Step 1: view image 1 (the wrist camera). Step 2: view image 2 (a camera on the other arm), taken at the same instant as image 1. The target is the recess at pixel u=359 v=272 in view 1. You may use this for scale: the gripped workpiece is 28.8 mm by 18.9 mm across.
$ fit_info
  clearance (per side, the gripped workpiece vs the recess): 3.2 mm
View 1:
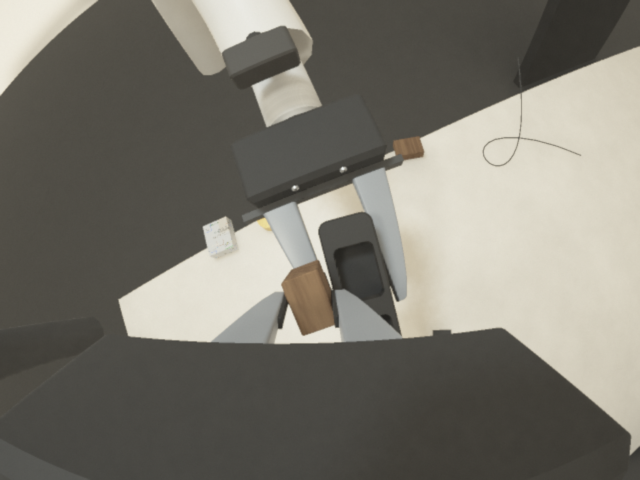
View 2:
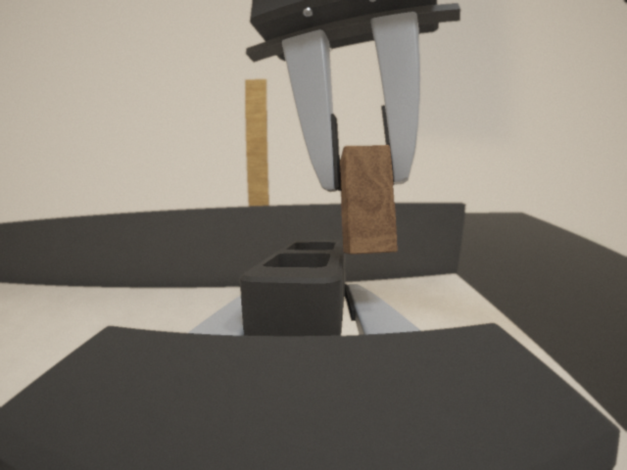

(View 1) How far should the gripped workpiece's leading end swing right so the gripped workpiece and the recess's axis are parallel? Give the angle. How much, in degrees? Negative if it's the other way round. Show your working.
Leading end at [312, 286]
30 mm back along its center line: [310, 298]
If it were straight, that would be at [306, 291]
The difference has a component of 4.2 px right
At about 1.93 px/mm, that's 4.2 / 1.93 = 2.2 mm
Its back end leans asin(2.2 / 30) = 4° that way, so its leading end points left
Answer: 4

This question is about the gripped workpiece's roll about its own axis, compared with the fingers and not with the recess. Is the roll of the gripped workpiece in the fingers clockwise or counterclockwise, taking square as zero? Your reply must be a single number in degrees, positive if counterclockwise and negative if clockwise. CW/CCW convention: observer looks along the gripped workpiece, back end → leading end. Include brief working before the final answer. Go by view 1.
Across its leading end, its midline runs from [299, 291] to [326, 281]
Square in the fingers, that would run from [298, 286] to [327, 286]
So it's rolled about 19° counterclockwise
Answer: 19

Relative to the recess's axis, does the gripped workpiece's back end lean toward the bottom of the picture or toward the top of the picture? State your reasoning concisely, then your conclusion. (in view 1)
Leading end at [312, 286]
30 mm back along its center line: [310, 298]
If it were straight, that would be at [306, 291]
The difference has a component of 6.4 px toward the bottom of the picture
At about 1.93 px/mm, that's 6.4 / 1.93 = 3.3 mm
Its back end leans asin(3.3 / 30) = 6° that way, so its leading end points toward the top of the picture
Answer: Down

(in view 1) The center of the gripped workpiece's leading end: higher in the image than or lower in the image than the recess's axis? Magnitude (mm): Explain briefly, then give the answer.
Leading end at [312, 286], recess at [359, 272]
Gap along the axis ≈ 2.8 mm
Pushed straight in, it lands at [313, 286]
Its miss has a component of 13.6 px toward the bottom of the picture
Scale that way ≈ 1.63 px/mm
Offset = 13.6 / 1.63 = 8.3 mm
Answer: 8.3 mm lower

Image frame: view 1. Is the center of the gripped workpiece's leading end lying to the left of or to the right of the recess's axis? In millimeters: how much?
27.8 mm left

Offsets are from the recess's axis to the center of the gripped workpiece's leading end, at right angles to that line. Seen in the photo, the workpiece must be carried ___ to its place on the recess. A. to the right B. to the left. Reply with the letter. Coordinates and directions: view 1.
A

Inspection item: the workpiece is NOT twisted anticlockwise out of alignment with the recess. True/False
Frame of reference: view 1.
False

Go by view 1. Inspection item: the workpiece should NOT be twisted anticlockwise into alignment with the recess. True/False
True
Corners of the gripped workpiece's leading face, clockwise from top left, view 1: [290, 270], [318, 259], [334, 302], [307, 312]
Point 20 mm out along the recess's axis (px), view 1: [360, 274]
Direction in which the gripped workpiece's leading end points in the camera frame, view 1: [0.02, -0.06, 1.00]
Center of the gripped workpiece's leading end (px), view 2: [368, 252]
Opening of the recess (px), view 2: [299, 259]
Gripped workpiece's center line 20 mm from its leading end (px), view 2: [365, 205]
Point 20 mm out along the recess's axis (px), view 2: [298, 212]
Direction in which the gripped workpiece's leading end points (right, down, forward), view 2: [0.04, 1.00, -0.04]
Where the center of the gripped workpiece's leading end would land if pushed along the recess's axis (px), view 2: [367, 259]
